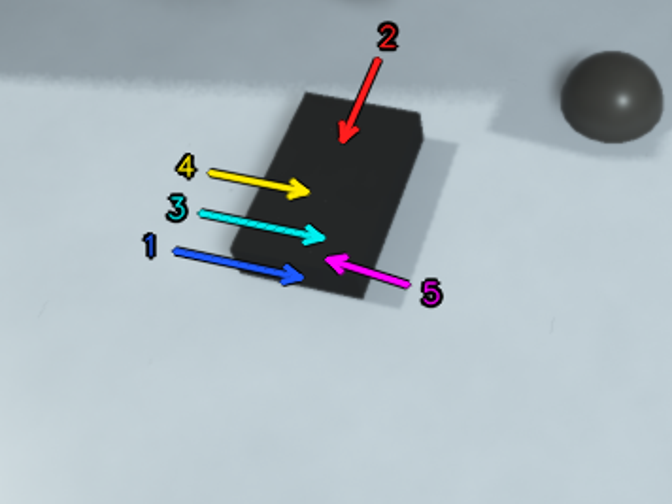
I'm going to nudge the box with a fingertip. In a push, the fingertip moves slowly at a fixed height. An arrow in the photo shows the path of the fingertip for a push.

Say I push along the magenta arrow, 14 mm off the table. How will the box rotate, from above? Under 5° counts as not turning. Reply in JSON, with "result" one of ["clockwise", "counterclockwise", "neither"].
{"result": "clockwise"}
